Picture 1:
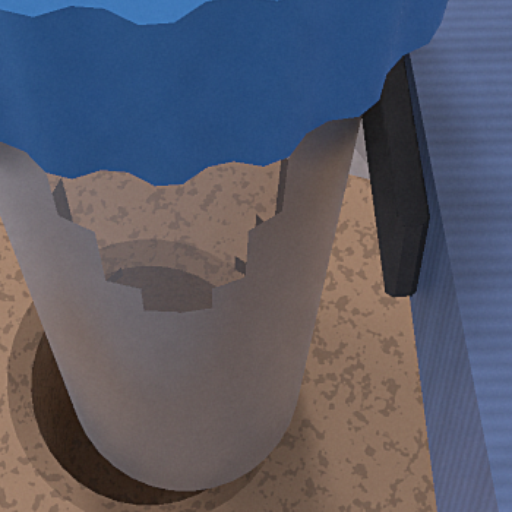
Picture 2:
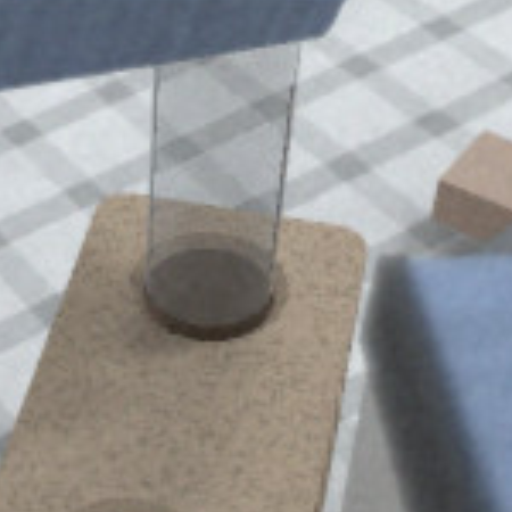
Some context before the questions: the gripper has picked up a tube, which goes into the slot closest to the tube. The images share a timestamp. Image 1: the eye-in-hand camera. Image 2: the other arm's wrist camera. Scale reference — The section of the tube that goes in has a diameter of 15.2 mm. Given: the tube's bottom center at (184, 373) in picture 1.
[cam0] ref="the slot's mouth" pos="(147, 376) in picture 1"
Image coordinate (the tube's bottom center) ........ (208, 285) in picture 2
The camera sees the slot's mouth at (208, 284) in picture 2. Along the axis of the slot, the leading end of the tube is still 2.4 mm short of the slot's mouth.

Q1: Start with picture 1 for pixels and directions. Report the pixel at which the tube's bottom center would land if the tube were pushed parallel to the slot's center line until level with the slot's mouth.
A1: (185, 381)
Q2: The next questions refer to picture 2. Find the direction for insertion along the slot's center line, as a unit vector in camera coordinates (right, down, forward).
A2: [0.07, 0.69, 0.72]
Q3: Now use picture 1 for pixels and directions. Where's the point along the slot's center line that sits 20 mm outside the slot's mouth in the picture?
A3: (134, 300)
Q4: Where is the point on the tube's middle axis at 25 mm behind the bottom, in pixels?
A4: (177, 267)
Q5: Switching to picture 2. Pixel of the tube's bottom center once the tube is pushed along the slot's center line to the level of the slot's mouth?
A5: (207, 299)
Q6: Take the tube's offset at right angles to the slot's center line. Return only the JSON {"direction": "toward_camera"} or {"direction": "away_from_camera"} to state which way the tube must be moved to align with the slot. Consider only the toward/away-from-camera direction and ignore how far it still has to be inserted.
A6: {"direction": "away_from_camera"}
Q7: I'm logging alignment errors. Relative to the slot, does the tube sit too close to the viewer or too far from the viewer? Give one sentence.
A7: It sits too close to the viewer.
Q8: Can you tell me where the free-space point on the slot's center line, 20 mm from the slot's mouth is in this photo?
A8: (217, 159)
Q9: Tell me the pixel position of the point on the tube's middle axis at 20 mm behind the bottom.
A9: (218, 158)
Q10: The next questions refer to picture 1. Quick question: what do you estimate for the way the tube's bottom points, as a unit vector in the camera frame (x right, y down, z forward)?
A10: [0.04, 0.46, 0.89]
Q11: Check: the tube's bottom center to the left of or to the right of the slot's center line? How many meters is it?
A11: 0.003 m right
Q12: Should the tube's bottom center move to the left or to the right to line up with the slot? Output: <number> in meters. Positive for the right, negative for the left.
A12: -0.003
